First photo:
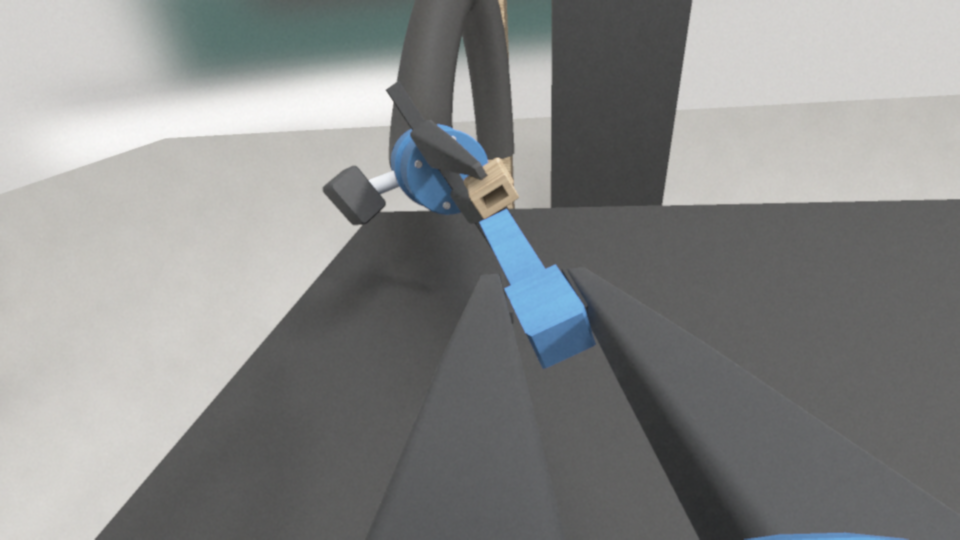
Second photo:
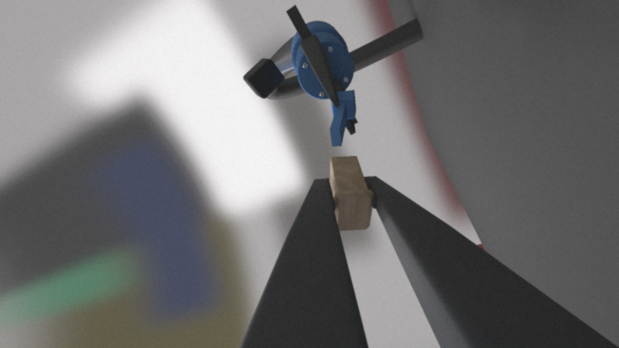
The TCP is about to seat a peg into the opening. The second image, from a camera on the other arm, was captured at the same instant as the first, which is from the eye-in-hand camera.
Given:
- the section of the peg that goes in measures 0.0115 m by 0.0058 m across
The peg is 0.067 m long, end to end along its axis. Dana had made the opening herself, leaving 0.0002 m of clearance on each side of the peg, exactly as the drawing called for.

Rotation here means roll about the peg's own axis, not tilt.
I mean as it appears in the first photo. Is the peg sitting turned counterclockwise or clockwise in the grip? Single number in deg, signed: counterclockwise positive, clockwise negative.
19
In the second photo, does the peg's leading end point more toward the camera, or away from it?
toward
